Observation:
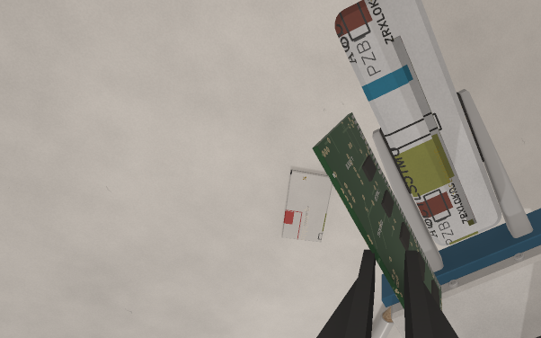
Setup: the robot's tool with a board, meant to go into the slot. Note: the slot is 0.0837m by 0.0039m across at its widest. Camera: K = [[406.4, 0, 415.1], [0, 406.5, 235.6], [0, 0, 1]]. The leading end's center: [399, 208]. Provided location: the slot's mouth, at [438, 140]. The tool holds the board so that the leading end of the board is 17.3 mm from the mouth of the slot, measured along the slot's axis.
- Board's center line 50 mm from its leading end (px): [387, 274]
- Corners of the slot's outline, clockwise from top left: [390, 39], [400, 35], [477, 222], [469, 226]
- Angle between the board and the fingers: 5 degrees
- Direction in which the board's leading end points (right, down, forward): [0.03, -0.44, 0.90]
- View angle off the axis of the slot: 12 degrees
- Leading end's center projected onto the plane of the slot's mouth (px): [398, 195]
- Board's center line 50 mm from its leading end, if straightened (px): [401, 269]
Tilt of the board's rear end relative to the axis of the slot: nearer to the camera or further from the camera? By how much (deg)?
Further, 1 degree
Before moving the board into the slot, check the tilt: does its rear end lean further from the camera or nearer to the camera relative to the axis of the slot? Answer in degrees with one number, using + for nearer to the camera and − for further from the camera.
-1
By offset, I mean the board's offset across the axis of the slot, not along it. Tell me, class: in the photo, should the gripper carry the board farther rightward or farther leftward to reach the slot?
It should carry it farther rightward.
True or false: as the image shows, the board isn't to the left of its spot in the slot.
False
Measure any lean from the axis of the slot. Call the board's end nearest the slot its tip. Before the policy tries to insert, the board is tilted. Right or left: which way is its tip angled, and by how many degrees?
Right, 5 degrees
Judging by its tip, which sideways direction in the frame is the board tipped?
Right
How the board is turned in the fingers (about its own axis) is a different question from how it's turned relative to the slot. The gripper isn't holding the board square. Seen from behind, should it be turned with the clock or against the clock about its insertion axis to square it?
It should be turned with the clock.
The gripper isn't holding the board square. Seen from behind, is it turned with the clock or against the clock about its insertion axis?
It's turned against the clock.
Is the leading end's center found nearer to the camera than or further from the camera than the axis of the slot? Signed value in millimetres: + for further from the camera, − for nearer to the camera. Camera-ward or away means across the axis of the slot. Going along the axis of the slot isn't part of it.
19.7
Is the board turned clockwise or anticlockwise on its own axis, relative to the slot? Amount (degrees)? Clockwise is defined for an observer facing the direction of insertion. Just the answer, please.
Anticlockwise, 1 degree
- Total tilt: 5 degrees
